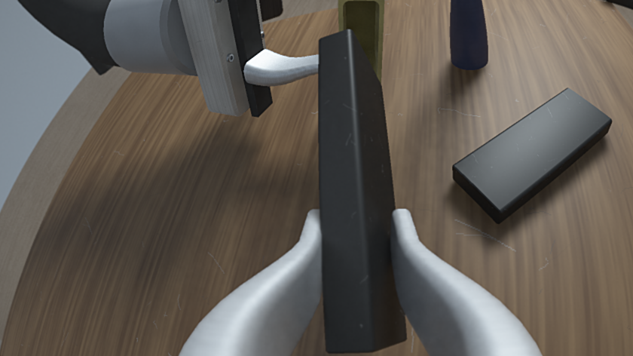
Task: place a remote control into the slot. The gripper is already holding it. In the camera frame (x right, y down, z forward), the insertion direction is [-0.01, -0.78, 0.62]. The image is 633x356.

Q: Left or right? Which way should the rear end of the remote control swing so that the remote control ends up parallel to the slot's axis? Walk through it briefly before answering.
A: Tip at (352,64)
50 mm back along its center line: (361,193)
If it were straight, that would be at (350,154)
The difference has a component of 11.6 px right
At about 3.76 px/mm, that's 11.6 / 3.76 = 3.1 mm
Its rear end leans asin(3.1 / 50) = 4° that way, so its tip points left
Final answer: left
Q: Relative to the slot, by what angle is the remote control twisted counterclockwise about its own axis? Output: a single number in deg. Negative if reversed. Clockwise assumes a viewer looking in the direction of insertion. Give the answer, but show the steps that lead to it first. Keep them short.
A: Across its tip, its midline runs from (338,68) to (367,60)
Matched to the slot, that would run from (337,64) to (368,63)
So it's rolled about 21° counterclockwise
Final answer: +21
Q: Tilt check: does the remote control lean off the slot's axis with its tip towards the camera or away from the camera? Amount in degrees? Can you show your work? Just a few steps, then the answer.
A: Tip at (352,64)
50 mm back along its center line: (361,193)
If it were straight, that would be at (350,154)
The difference has a component of 48.0 px away from the camera
At about 2.68 px/mm, that's 48.0 / 2.68 = 17.9 mm
Its rear end leans asin(17.9 / 50) = 21° that way, so its tip points towards the camera
Final answer: 21° towards
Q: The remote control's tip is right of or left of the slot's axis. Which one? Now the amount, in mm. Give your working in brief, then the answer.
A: Tip at (352,64), slot at (361,42)
Gap along the axis ≈ 21.0 mm
Pushed straight in, it lands at (353,42)
Its miss has a component of 7.5 px left
Scale that way ≈ 2.47 px/mm
Offset = 7.5 / 2.47 = 3.0 mm
Final answer: 3.0 mm left
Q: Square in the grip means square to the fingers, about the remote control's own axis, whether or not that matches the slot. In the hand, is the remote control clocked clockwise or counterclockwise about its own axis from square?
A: counterclockwise
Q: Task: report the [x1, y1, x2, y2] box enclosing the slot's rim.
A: [342, 0, 379, 79]
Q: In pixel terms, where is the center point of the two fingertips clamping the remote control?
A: (359,231)
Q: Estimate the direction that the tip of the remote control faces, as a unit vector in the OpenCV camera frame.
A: [-0.07, -0.95, 0.30]
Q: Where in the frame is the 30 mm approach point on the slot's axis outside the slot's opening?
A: (361,74)
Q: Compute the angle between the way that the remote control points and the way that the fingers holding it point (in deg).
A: 47
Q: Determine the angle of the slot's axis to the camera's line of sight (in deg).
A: 22
